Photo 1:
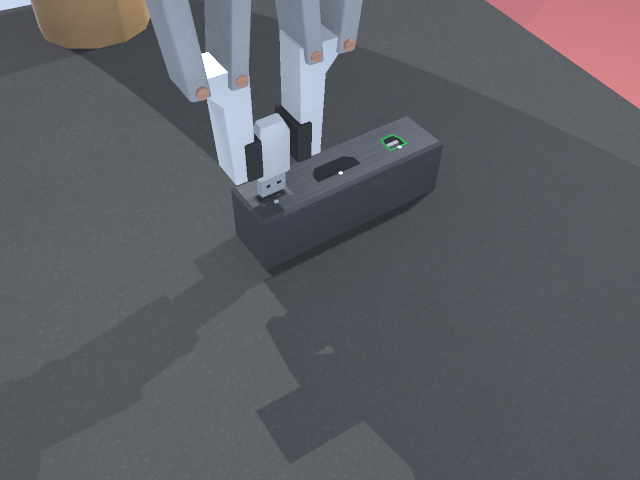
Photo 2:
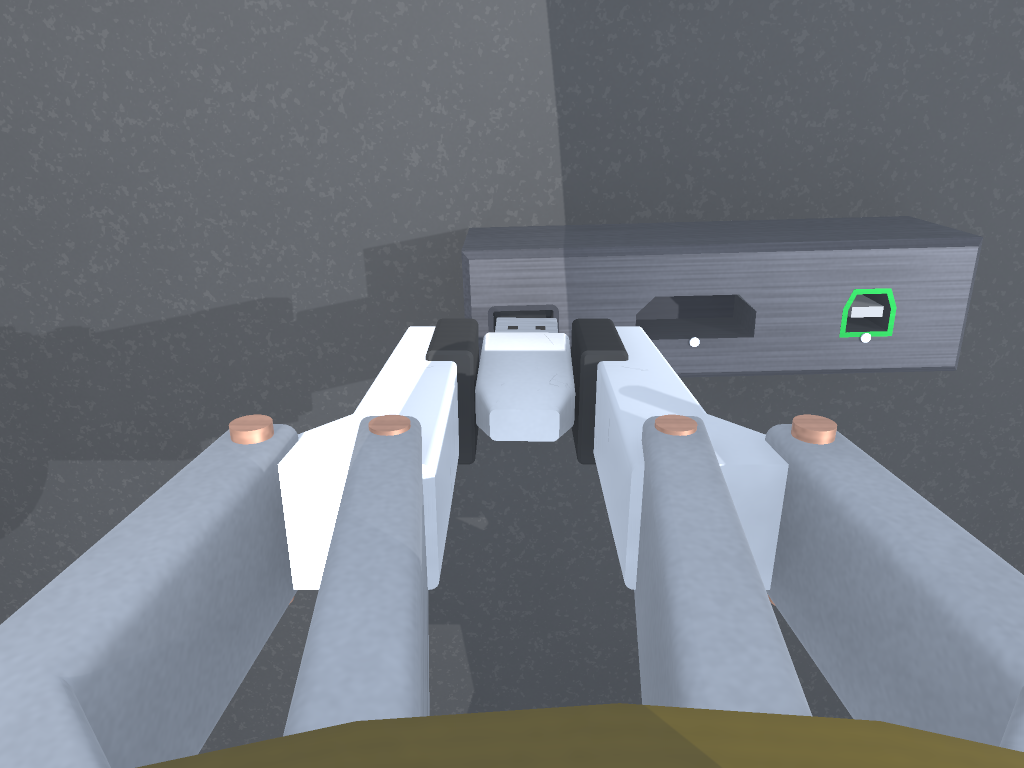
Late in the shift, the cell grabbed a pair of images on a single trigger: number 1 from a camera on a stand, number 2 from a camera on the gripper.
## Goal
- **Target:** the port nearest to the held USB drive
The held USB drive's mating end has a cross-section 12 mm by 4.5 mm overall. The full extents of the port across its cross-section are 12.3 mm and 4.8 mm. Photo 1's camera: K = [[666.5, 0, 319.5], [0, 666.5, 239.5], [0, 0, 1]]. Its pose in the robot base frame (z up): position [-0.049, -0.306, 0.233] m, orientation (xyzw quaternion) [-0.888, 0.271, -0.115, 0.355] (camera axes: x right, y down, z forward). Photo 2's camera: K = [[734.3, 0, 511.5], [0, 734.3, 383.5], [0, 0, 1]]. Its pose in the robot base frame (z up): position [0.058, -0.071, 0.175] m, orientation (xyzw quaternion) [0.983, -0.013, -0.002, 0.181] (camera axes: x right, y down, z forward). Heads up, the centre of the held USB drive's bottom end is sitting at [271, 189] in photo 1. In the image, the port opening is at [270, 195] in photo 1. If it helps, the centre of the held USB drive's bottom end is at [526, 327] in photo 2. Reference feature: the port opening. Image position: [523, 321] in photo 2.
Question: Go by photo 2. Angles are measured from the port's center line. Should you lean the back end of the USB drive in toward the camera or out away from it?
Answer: toward
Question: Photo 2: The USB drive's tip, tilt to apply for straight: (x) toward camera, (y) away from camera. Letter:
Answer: y
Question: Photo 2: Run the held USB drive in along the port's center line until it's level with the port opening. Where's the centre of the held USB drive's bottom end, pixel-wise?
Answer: [526, 323]
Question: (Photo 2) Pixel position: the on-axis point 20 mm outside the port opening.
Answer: [525, 352]
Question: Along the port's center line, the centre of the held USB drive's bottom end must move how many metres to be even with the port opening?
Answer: 0.003 m
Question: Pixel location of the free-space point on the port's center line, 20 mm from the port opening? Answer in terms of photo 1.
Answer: [268, 160]
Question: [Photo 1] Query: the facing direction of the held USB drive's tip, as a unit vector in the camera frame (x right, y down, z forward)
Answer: [-0.04, 0.63, 0.78]
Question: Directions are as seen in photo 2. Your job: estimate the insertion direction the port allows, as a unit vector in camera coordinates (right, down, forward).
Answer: [0.00, -0.36, 0.93]
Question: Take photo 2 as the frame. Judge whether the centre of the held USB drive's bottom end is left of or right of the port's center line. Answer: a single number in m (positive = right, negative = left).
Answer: 0.001
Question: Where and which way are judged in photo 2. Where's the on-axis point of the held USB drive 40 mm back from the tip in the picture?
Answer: [524, 424]
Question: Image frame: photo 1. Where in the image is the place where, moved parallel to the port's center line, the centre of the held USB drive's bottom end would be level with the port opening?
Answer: [271, 195]
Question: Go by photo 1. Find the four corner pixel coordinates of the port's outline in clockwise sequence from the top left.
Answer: [255, 197], [279, 187], [284, 193], [261, 203]
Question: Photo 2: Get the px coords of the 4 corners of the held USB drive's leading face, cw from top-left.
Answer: [496, 317], [557, 317], [556, 338], [496, 338]
